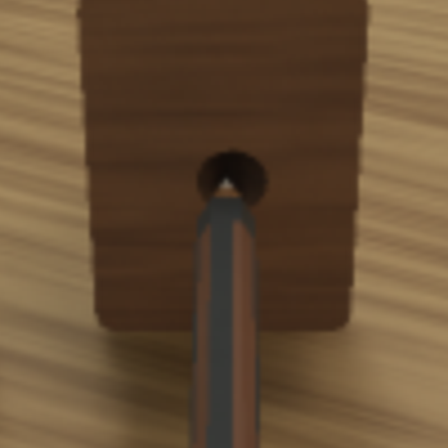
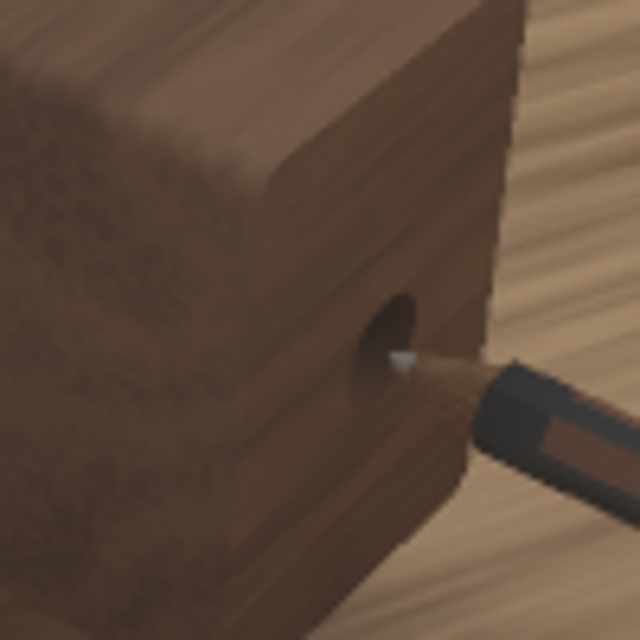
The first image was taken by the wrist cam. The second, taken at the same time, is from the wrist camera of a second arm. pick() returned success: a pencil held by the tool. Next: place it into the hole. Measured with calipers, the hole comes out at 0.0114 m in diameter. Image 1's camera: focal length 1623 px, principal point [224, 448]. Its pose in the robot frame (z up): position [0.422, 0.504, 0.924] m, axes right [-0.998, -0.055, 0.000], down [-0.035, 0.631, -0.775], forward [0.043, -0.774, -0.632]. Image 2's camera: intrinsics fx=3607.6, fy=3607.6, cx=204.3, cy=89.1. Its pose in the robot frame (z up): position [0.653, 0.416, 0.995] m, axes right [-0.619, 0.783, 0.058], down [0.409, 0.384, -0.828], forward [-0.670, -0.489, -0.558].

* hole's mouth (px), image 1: [232, 182]
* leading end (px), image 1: [226, 183]
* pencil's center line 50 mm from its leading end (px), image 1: [225, 371]
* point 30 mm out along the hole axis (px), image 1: [233, 286]
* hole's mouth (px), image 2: [382, 350]
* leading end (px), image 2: [389, 356]
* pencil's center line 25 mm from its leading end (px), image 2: [629, 469]
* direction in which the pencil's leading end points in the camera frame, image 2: [-0.81, -0.36, 0.45]
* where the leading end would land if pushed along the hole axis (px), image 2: [376, 350]
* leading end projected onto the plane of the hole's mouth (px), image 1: [226, 178]
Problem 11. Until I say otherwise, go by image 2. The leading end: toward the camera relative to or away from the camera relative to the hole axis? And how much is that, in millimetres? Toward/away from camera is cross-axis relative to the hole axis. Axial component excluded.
toward, 1.1 mm
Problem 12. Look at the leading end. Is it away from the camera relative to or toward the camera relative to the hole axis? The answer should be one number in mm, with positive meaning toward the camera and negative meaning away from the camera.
1.1
